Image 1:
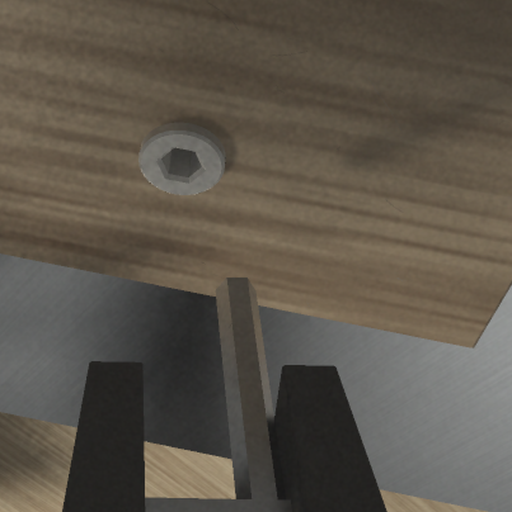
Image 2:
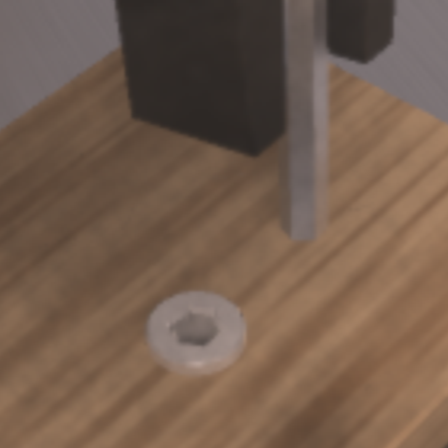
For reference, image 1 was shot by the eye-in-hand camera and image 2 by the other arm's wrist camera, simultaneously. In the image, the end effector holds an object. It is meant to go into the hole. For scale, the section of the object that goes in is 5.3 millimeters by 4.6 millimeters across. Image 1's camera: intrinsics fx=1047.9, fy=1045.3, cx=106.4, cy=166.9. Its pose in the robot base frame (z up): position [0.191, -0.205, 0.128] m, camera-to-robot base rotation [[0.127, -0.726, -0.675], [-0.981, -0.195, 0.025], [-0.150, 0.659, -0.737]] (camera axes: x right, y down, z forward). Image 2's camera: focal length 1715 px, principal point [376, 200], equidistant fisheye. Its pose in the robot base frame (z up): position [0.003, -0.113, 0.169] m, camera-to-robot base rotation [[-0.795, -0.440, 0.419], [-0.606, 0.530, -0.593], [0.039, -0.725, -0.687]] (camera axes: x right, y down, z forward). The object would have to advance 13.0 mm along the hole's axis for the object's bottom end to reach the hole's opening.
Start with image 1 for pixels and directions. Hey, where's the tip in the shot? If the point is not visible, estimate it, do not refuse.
[235, 288]
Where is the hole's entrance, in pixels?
[181, 165]
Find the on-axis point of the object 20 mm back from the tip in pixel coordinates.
[249, 405]
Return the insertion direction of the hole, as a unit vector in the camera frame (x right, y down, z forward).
[0.15, -0.66, 0.74]
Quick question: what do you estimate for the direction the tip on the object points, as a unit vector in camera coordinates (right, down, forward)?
[0.02, -0.58, 0.81]
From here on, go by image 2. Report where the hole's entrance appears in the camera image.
[195, 325]
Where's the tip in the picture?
[303, 230]
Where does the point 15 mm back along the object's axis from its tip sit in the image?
[302, 116]
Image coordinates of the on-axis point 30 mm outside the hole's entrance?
[185, 131]
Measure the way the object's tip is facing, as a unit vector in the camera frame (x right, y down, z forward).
[-0.01, 0.83, 0.56]
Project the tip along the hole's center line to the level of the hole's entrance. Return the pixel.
[302, 309]
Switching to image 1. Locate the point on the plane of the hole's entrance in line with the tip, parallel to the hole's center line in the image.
[240, 220]
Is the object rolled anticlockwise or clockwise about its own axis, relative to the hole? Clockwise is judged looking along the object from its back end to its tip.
Anticlockwise
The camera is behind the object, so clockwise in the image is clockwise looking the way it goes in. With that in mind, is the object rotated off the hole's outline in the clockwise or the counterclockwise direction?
It's rotated off in the counterclockwise direction.
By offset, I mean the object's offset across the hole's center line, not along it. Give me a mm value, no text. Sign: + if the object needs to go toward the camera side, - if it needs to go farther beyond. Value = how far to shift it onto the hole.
9.1
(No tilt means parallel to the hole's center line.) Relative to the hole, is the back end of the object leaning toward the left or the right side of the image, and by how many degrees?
Toward the right side, 7.5 degrees
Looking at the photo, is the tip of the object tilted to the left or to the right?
To the left.
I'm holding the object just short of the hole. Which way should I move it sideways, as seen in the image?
Left.
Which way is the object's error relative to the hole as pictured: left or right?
Right
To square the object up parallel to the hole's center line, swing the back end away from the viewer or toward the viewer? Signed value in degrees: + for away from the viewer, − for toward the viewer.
6.2
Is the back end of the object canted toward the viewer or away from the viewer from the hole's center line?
Toward
